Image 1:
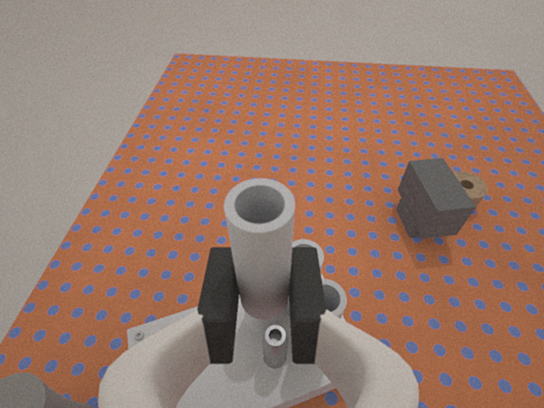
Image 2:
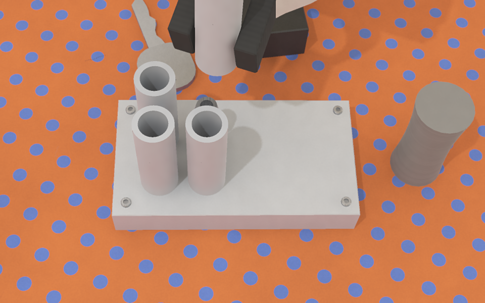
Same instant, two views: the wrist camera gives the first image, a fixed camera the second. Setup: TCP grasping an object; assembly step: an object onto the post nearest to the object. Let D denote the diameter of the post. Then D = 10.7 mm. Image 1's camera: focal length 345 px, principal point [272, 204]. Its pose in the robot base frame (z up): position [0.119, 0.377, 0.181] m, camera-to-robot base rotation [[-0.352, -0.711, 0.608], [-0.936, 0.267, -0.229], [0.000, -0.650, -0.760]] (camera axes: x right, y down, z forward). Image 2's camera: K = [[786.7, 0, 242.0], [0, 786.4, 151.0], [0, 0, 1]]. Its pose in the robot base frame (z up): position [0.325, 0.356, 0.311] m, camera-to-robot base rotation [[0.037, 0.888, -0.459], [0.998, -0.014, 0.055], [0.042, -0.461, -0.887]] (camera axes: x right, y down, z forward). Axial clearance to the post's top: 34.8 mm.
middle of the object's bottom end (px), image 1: [264, 296]
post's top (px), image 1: [275, 335]
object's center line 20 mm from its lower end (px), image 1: [262, 264]
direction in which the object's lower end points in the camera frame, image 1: [0.01, 0.64, 0.76]
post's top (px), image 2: [206, 105]
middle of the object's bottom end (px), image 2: [216, 58]
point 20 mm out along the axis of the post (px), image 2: [206, 78]
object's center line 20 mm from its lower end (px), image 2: [218, 24]
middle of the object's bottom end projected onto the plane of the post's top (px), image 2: [215, 108]
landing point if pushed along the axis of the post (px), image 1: [266, 335]

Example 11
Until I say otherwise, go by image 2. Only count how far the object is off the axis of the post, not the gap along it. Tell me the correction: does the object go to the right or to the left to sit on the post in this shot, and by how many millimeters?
To the left, 3.6 millimeters

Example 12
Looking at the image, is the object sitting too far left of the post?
No

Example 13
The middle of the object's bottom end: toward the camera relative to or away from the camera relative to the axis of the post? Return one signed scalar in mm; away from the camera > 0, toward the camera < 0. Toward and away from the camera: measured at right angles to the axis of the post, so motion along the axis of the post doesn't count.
-1.1

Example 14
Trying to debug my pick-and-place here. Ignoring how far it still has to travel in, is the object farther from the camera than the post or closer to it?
Closer

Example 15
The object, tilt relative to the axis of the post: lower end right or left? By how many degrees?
0.5 degrees left

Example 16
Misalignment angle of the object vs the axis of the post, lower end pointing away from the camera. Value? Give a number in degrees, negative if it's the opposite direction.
-0.3
